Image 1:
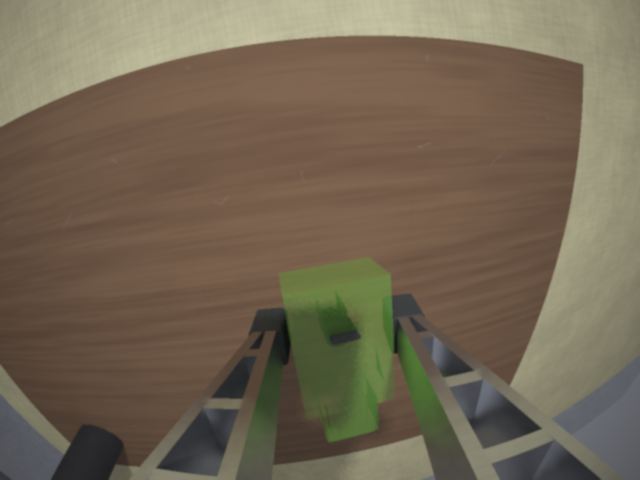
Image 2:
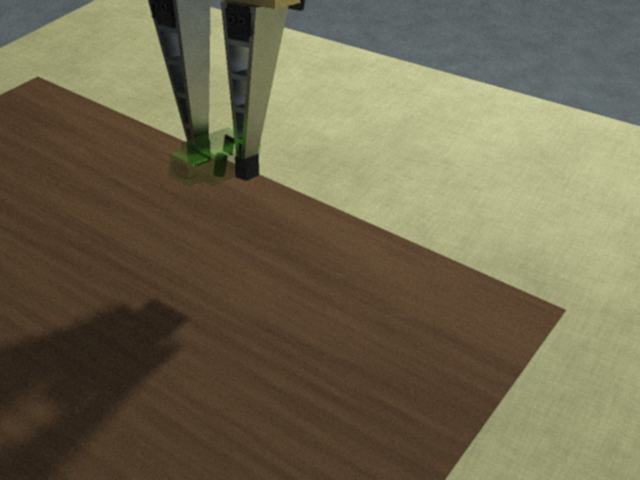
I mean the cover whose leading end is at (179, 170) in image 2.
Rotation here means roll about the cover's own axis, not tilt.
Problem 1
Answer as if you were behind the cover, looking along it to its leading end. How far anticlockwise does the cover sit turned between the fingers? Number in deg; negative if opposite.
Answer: 10
